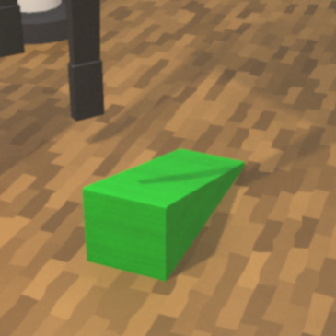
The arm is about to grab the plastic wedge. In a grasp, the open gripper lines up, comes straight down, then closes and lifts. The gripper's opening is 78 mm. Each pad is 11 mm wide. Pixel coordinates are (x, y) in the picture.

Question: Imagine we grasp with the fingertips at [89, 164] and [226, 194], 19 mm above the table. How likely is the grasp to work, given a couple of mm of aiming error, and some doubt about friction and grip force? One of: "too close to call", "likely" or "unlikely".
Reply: likely
